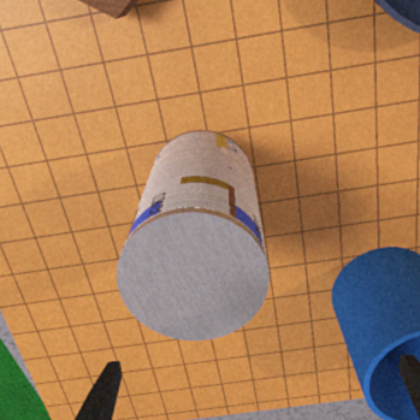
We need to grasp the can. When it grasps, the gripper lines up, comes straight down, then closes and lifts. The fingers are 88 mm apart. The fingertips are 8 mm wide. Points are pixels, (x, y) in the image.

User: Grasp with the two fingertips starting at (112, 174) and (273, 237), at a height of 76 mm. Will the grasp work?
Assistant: Yes
